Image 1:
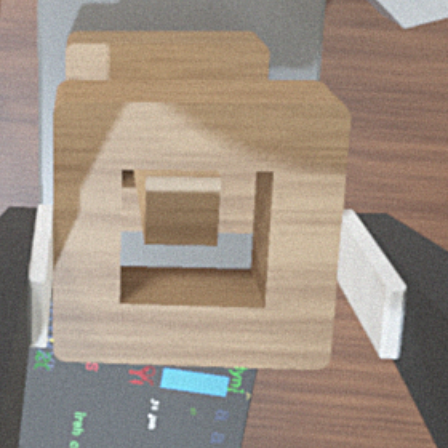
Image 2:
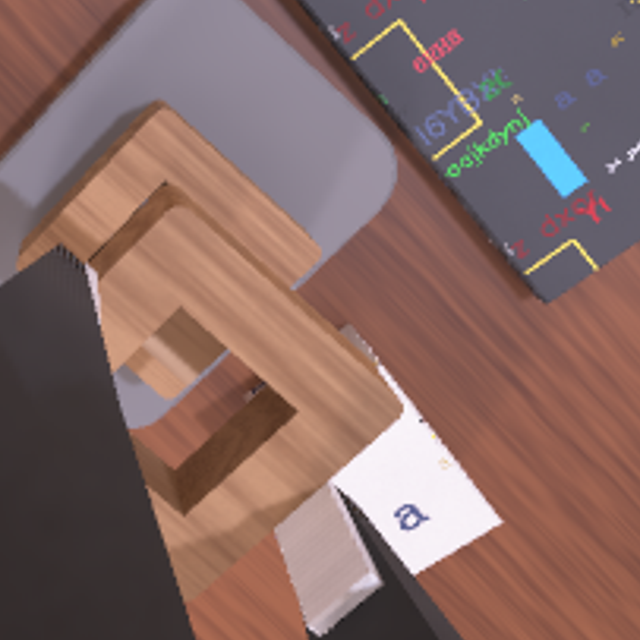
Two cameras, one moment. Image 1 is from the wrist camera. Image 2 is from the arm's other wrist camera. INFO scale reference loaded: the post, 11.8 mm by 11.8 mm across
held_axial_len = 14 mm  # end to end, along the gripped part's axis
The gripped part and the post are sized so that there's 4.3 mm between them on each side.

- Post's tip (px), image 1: (182, 211)
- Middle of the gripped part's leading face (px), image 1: (185, 205)
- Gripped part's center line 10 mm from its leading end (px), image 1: (192, 230)
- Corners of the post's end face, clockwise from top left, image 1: (146, 176), (220, 177), (217, 246), (144, 244)
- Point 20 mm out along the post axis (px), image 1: (194, 261)
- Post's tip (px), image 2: (186, 333)
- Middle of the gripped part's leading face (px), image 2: (172, 375)
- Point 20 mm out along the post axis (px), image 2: (201, 384)
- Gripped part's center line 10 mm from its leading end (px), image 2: (179, 403)
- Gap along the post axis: 8.4 mm
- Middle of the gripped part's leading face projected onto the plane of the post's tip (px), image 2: (168, 354)
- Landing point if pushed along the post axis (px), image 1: (180, 187)

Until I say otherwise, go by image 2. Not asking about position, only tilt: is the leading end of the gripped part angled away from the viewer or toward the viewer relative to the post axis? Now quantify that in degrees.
0°

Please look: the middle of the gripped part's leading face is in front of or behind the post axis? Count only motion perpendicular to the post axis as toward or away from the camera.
Behind

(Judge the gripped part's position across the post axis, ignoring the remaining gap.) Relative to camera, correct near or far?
Near

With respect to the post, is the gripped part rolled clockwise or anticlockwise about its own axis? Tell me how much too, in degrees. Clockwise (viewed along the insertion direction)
0°
